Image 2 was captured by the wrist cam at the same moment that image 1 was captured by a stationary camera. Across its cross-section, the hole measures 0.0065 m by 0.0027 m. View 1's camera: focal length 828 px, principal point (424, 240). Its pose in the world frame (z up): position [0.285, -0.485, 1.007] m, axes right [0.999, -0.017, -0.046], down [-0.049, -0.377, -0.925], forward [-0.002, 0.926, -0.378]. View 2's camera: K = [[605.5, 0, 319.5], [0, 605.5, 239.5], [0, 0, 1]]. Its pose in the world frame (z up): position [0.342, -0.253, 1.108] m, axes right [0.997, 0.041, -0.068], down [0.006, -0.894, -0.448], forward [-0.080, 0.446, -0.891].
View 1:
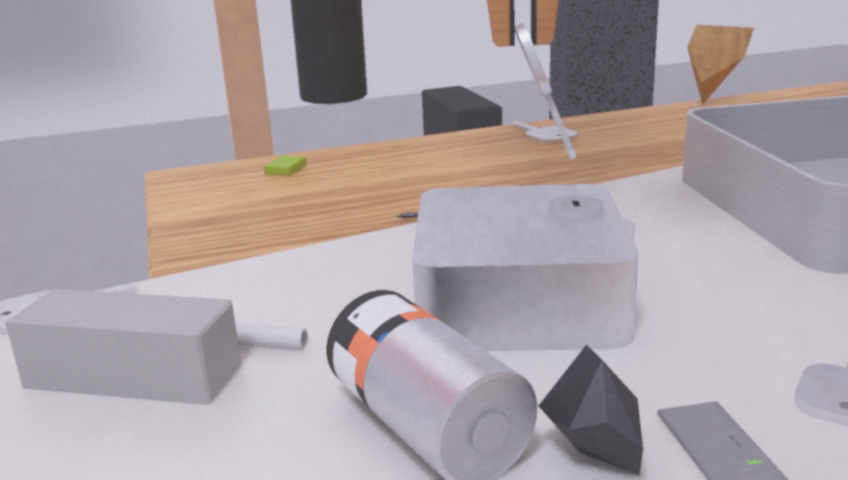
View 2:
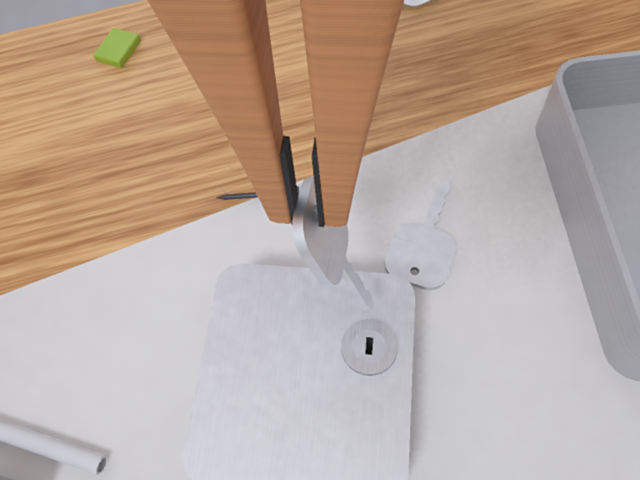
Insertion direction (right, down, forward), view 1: [0.05, 0.92, 0.38]
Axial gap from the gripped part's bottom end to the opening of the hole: 15.3 mm
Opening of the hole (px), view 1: (576, 203)
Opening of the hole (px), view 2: (369, 345)
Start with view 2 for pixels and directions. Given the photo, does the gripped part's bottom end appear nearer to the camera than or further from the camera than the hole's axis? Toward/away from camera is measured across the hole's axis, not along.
Further
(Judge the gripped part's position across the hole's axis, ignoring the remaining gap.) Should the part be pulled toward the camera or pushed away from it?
pulled
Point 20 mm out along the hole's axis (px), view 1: (577, 152)
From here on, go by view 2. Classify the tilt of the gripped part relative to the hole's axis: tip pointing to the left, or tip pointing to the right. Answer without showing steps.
Right
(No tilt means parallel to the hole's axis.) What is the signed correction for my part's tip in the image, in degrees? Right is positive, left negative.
-21°
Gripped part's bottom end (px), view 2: (370, 307)
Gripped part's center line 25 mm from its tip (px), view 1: (548, 97)
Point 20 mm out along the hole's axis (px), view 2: (369, 328)
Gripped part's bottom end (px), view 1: (573, 157)
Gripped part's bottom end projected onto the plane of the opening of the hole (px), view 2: (370, 321)
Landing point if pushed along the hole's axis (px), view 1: (572, 195)
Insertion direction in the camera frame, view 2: [0.07, 0.45, 0.89]
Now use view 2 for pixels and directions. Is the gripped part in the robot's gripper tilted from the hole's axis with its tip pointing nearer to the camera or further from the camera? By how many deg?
Nearer, 16°
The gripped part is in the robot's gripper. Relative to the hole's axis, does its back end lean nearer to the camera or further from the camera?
Further
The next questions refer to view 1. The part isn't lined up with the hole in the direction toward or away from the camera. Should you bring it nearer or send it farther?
Nearer
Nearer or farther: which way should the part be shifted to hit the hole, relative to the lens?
Nearer
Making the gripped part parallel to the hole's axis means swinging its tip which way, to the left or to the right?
Left
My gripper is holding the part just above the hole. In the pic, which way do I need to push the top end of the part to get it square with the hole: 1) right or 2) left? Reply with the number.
1
